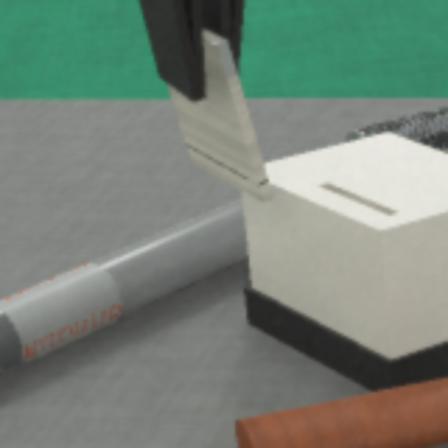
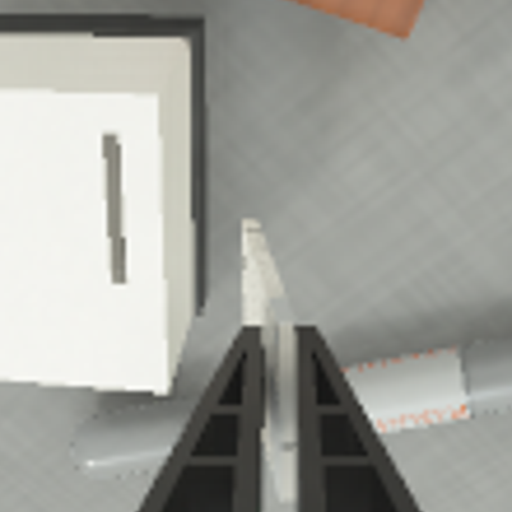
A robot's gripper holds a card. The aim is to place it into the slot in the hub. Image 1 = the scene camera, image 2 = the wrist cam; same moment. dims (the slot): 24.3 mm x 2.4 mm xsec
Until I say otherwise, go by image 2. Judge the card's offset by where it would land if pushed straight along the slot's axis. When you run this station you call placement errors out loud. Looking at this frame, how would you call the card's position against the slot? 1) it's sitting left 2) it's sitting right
2
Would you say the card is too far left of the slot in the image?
No
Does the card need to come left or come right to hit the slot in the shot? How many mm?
Left, 22.2 mm
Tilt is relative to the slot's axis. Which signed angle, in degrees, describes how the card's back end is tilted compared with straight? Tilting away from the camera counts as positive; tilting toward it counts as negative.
-11°
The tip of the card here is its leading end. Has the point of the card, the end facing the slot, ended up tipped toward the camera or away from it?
Away from it
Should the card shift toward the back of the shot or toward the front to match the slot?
Toward the front
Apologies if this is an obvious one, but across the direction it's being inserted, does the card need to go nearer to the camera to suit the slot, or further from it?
nearer
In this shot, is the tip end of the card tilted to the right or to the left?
It's tilted to the left.
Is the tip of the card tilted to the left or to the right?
The tip is tilted to the left.
